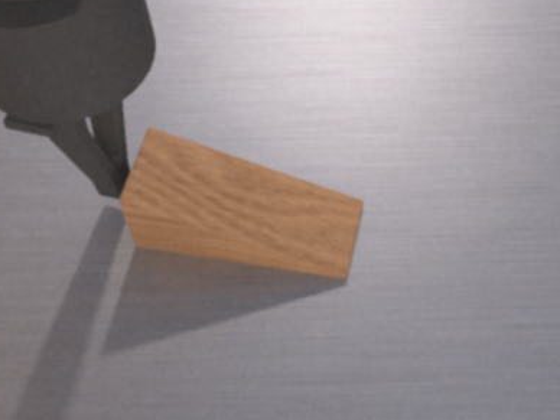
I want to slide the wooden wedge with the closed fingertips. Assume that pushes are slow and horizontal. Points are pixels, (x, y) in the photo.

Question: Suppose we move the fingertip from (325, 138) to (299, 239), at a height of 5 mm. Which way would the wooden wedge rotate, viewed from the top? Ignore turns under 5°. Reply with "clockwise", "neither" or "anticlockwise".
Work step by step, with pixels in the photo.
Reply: In the photo, it goes mostly down.
The center of mass is at (217, 205). Projected to the push's height, it's at (219, 215).
The push's line passes right of the center of mass.
Pushing down, right of the center of mass, turns it clockwise.
Answer: clockwise
